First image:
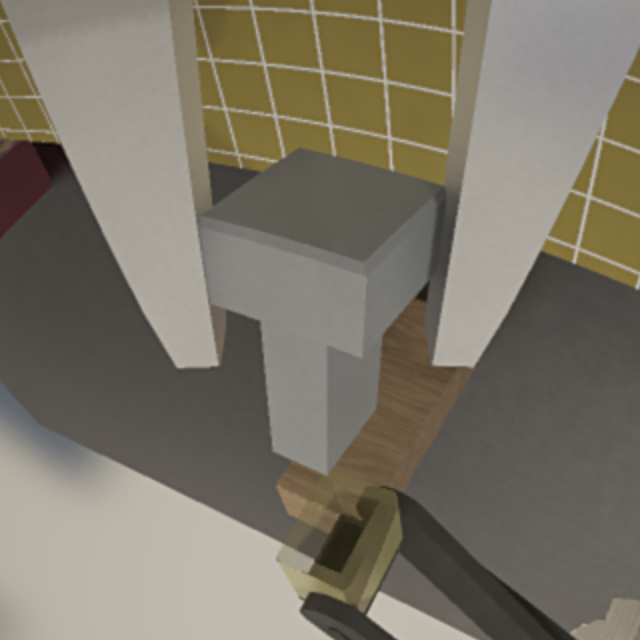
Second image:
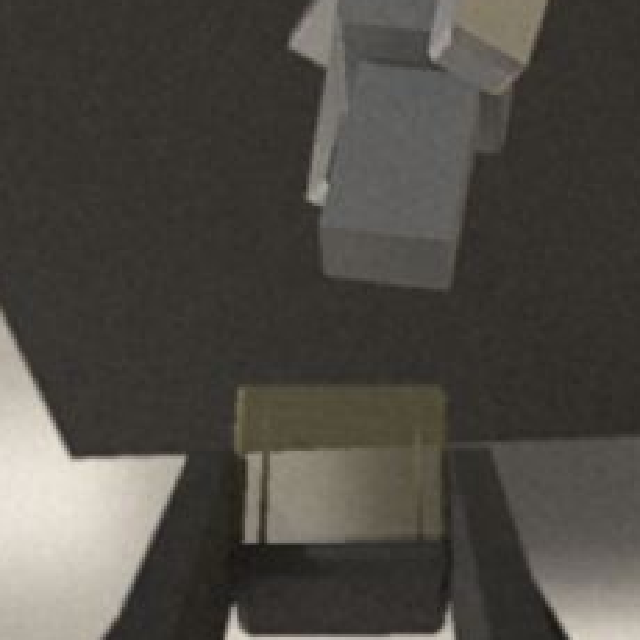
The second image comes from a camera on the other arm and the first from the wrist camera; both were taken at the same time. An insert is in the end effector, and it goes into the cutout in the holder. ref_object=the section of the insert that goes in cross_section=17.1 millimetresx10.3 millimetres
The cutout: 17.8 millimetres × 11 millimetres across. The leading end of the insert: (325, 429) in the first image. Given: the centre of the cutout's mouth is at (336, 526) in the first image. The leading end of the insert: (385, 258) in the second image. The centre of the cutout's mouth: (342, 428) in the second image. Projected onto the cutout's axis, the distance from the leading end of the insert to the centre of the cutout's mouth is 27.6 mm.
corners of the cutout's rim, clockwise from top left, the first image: (332, 482), (379, 499), (340, 573), (292, 553)
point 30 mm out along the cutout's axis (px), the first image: (309, 447)
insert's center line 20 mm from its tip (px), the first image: (325, 341)
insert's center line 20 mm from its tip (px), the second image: (409, 146)
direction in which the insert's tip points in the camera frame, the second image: [-0.17, 0.86, -0.48]
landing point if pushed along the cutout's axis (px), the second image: (388, 429)
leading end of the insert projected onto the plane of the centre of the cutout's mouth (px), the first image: (347, 503)

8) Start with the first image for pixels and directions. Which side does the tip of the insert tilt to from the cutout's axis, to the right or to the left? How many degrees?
11° left

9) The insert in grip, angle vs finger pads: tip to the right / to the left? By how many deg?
0°

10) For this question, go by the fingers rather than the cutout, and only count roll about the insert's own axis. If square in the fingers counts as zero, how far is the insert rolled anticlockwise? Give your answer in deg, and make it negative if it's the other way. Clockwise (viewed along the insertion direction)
-30

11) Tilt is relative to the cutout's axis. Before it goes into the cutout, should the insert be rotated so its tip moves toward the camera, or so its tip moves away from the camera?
It should be rotated so its tip moves away from the camera.

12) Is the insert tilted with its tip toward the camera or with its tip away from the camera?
It's tilted 4° with its tip toward the camera.

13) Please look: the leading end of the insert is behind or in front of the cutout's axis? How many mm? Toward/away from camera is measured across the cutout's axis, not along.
4.2 mm behind

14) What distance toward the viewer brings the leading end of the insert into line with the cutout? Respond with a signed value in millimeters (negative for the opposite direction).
4.2

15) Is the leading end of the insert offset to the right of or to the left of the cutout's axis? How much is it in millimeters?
3.6 mm right

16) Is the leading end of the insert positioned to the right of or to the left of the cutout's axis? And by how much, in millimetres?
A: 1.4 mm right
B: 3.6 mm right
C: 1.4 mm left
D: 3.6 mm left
B
